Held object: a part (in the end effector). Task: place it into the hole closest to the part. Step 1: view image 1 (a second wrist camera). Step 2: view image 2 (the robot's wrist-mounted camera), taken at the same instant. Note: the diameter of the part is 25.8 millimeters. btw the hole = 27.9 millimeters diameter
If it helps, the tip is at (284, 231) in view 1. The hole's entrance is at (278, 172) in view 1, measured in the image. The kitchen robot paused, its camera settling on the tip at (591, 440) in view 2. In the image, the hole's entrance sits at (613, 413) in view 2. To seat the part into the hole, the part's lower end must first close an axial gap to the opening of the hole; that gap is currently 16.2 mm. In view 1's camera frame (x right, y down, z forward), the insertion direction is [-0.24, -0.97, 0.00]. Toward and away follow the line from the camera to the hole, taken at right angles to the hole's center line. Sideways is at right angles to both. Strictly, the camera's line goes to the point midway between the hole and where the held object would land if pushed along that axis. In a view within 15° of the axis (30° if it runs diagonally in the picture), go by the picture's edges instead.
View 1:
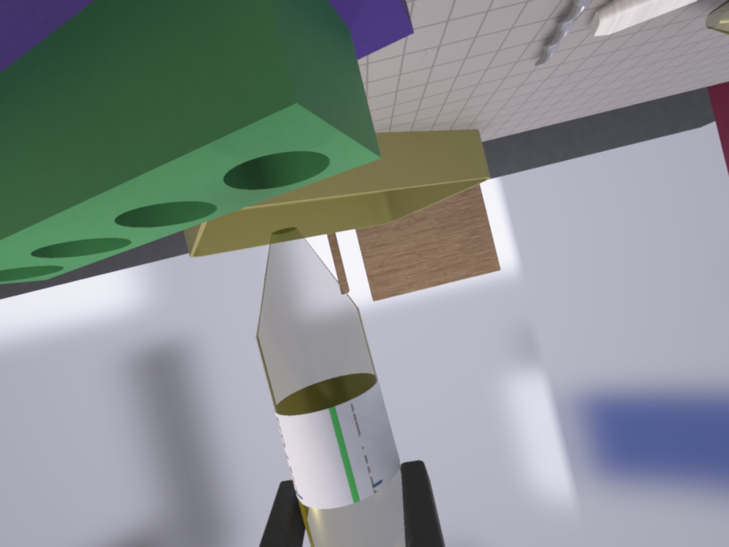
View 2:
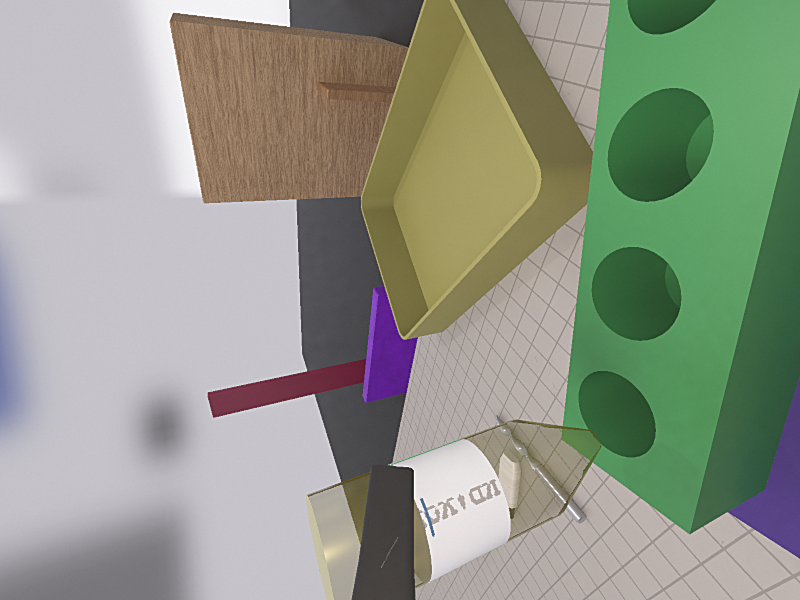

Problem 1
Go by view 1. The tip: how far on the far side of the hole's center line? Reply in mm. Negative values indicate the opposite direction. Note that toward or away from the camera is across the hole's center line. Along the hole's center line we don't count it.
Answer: -5.6
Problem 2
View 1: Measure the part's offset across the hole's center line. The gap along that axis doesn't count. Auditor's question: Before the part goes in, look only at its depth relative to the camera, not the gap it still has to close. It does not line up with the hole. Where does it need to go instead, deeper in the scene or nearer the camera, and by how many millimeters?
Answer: Deeper in the scene, 5.6 mm
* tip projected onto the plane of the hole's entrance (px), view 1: (268, 167)
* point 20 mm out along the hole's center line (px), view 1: (296, 246)
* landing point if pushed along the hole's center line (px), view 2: (629, 425)
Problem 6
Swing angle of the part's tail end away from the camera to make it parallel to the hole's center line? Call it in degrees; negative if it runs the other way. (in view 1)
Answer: 1
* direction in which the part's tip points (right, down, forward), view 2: [0.91, -0.17, 0.38]
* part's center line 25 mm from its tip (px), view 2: (525, 468)
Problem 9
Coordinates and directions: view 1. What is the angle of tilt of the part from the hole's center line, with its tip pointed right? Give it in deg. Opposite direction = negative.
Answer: -1
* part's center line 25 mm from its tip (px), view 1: (310, 329)
